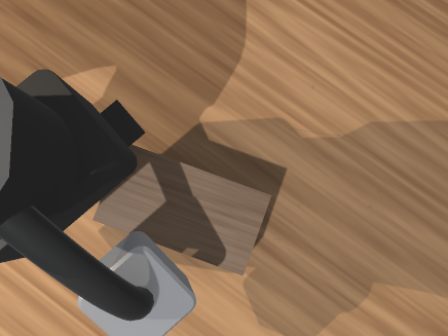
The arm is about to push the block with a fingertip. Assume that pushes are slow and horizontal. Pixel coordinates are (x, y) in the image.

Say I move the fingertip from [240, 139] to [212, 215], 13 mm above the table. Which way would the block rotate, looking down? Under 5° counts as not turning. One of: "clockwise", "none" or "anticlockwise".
clockwise
